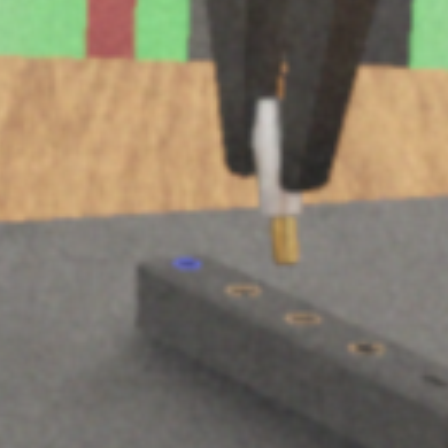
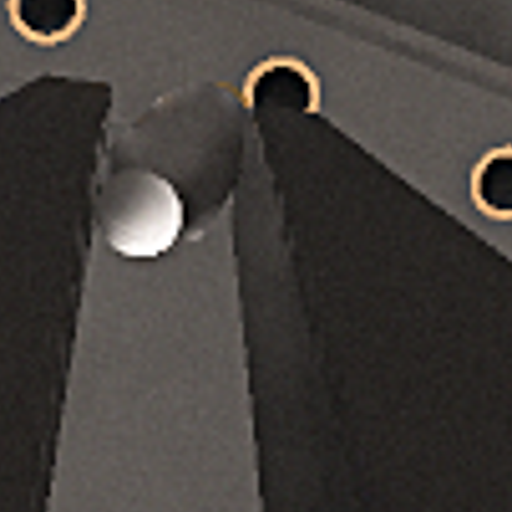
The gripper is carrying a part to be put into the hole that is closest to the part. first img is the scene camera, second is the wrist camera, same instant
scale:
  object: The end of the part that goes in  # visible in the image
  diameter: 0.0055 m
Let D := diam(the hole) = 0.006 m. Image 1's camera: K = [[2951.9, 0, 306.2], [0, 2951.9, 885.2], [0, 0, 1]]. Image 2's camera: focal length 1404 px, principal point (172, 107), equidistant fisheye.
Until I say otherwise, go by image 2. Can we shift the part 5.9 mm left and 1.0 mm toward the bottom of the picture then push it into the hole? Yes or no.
No. That move goes the wrong way. Swing the part's rear end 10° right, pivoting on its tip. Shift the part 5.9 mm right and 1.0 mm toward the bottom of the picture. Then slide it straight in.
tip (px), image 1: (286, 264)
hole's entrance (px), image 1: (303, 318)
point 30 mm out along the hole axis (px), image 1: (309, 180)
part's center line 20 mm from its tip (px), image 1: (278, 170)
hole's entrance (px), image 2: (281, 95)
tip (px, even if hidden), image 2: (223, 110)
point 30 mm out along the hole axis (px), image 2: (296, 178)
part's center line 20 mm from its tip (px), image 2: (179, 162)
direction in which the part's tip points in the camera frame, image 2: [0.21, -0.20, 0.96]
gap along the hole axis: 10.6 mm
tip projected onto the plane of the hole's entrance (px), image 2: (223, 85)
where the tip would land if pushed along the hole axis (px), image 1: (284, 312)
